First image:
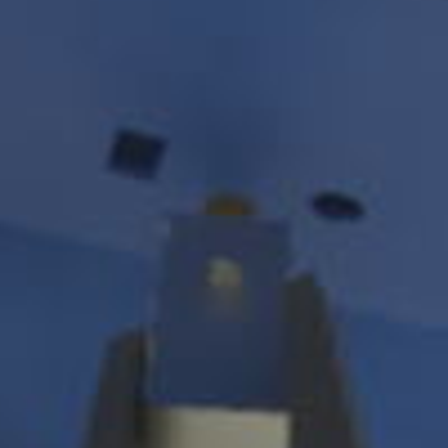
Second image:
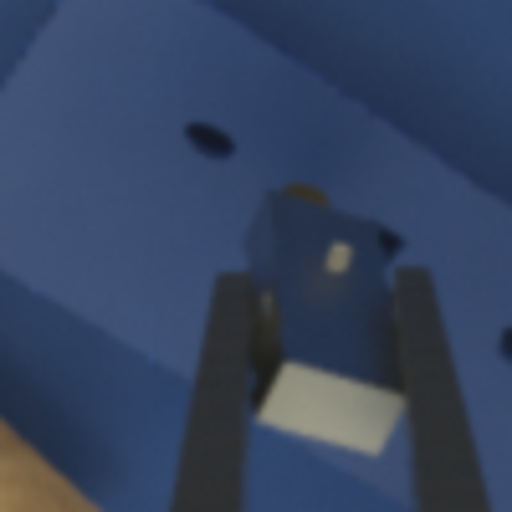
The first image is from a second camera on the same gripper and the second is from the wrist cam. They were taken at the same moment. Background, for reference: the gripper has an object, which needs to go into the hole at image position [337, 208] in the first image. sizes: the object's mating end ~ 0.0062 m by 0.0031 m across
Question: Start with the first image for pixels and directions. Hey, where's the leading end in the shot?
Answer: [230, 205]
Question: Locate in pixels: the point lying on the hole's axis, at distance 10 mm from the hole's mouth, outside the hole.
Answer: [343, 254]
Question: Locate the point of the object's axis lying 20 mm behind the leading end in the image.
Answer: [223, 299]
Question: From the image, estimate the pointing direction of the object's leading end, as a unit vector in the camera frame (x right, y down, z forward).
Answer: [-0.02, -0.55, 0.83]
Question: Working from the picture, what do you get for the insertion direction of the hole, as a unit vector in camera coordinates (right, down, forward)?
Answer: [-0.06, -0.58, 0.81]
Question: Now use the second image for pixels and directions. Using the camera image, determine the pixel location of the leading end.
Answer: [306, 194]
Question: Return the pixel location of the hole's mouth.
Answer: [209, 141]
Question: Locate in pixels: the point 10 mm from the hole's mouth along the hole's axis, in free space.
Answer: [207, 177]
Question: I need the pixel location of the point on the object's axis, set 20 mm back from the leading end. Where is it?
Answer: [317, 282]
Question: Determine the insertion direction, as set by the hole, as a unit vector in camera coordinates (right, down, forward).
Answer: [-0.01, -0.46, 0.89]
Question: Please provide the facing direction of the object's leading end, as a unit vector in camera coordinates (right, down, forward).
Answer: [-0.03, -0.50, 0.86]
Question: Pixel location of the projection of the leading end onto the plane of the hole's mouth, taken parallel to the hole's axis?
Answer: [305, 185]
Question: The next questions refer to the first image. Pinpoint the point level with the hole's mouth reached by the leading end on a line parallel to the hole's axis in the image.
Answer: [230, 194]
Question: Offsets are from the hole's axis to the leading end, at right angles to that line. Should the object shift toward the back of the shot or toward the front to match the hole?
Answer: Toward the back
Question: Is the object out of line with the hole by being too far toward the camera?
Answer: Yes
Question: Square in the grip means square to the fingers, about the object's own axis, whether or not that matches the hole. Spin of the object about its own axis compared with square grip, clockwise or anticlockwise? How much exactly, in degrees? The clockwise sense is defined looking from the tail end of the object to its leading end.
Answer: 24° clockwise
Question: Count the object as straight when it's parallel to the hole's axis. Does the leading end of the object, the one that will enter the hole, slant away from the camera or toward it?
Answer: away
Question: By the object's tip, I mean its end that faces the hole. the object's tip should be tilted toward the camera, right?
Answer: yes
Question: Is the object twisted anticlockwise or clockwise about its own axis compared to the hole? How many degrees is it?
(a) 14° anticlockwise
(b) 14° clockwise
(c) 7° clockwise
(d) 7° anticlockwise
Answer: a
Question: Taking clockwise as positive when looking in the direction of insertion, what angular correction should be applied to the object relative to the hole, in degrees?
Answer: 14°
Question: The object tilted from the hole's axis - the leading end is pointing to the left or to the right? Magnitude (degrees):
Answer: 2° right
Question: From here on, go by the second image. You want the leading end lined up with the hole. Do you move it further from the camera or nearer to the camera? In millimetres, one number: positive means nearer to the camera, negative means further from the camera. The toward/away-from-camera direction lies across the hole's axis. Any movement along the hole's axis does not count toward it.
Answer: 6.4
